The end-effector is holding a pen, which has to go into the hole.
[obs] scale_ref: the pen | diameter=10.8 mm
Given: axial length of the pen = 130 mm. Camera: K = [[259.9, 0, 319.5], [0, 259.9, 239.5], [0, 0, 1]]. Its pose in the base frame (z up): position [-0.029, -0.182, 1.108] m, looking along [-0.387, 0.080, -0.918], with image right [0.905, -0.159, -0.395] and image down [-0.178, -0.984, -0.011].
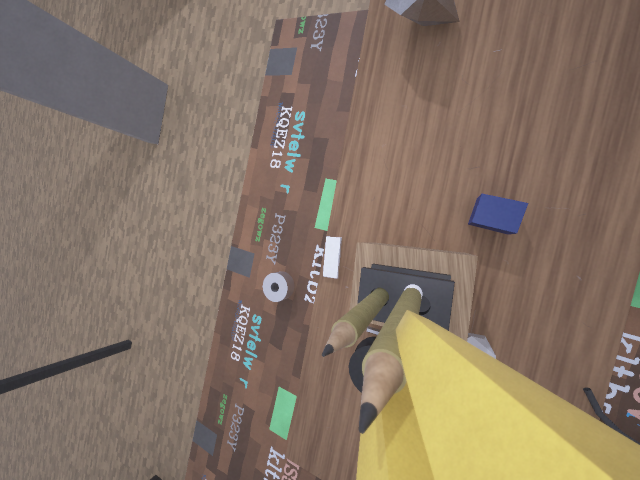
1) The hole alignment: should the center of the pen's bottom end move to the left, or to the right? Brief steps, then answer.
Leading end at [413, 292], hole at [419, 304]
Gap along the axis ≈ 1.5 mm
Pushed straight in, it lands at [413, 292]
Its miss has a component of 6.1 px to the left
Scale that way ≈ 1.71 px/mm
Offset = 6.1 / 1.71 = 3.6 mm
Final answer: right
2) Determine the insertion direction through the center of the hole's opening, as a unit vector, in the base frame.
[0.00, 0.00, -1.00]
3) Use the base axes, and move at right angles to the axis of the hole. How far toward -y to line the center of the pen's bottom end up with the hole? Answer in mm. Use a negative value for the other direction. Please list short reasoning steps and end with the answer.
Move to the right ≈ 3.6 mm, along [0.98, -0.17, 0.00]
Move toward the bottom of the picture ≈ 7.5 mm, along [-0.17, -0.98, 0.00]
y: 3.6 × -0.17 + 7.5 × -0.98 = -8.0 mm
Final answer: 8.0
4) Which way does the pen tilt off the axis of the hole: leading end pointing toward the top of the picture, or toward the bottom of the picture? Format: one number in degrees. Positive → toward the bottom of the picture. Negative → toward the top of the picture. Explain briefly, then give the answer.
Leading end at [413, 292]
50 mm back along its center line: [405, 312]
If it were straight, that would be at [405, 312]
The difference has a component of 0.0 px toward the top of the picture
At about 2.24 px/mm, that's 0.0 / 2.24 = 0.0 mm
Its rear end leans asin(0.0 / 50) = 0° that way
Final answer: 0
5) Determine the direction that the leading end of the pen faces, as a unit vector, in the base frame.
[0.00, 0.00, -1.00]
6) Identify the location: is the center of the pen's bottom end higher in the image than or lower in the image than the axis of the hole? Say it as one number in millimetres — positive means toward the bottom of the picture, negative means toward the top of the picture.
-7.5
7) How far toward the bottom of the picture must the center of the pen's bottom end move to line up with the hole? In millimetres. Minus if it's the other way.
7.5
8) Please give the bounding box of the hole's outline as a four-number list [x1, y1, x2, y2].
[408, 294, 430, 315]
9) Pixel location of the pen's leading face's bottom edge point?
[413, 299]
